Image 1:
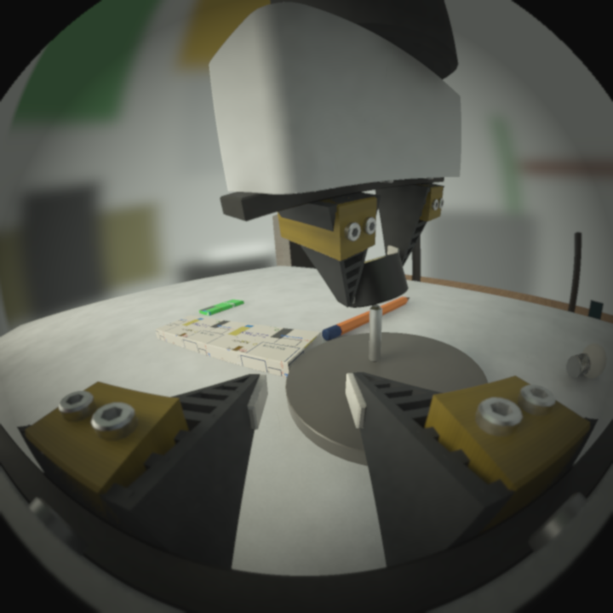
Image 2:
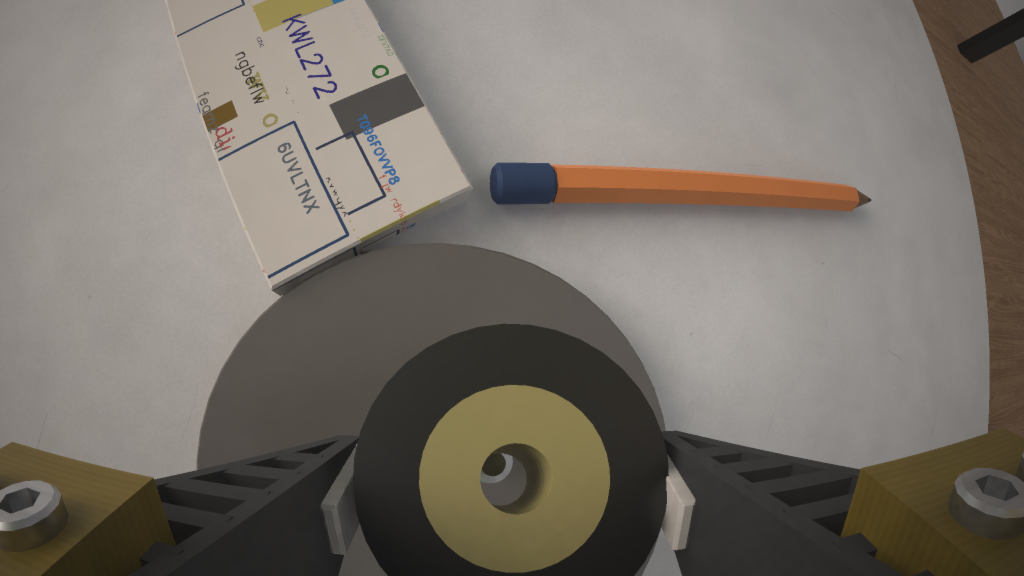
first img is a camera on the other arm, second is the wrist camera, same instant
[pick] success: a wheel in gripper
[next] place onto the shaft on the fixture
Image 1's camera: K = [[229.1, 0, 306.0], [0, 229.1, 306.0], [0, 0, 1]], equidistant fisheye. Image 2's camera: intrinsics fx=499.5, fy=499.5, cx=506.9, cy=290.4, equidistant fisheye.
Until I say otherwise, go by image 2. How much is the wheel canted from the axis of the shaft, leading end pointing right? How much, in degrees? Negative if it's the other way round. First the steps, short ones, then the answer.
Leading end at [500, 479]
10 mm back along its center line: [507, 479]
If it were straight, that would be at [519, 498]
The difference has a component of 10.8 px left
At about 8.21 px/mm, that's 10.8 / 8.21 = 1.3 mm
Its tail end leans asin(1.3 / 10) = 7° that way, so its leading end points right
=> 7

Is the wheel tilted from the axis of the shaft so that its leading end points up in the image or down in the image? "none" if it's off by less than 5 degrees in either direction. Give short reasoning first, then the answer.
Leading end at [500, 479]
10 mm back along its center line: [507, 479]
If it were straight, that would be at [519, 498]
The difference has a component of 18.9 px up in the image
At about 7.97 px/mm, that's 18.9 / 7.97 = 2.4 mm
Its tail end leans asin(2.4 / 10) = 14° that way, so its leading end points down in the image
=> down

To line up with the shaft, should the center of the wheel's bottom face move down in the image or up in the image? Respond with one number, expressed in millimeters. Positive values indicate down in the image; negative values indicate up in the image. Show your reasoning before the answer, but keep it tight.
Leading end at [500, 479], shaft at [493, 464]
Gap along the axis ≈ 4.7 mm
Pushed straight on, it lands at [492, 472]
Its miss has a component of 8.3 px down in the image
Scale that way ≈ 6.54 px/mm
Offset = 8.3 / 6.54 = 1.3 mm
=> -1.3

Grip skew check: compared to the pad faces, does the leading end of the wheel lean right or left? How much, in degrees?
left, 6 degrees
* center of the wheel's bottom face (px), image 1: [377, 297]
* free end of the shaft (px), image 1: [375, 305]
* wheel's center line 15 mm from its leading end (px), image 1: [369, 268]
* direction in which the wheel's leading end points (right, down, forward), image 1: [0.32, 0.94, 0.13]
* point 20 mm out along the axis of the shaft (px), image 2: [532, 499]
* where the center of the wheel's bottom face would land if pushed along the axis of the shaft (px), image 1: [377, 306]

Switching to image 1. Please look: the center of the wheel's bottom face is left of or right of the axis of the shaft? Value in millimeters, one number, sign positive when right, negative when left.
0.9

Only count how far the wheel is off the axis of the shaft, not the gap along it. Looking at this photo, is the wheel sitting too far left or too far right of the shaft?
It's sitting too far right.

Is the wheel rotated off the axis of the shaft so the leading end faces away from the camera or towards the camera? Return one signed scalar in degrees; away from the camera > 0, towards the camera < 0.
-3
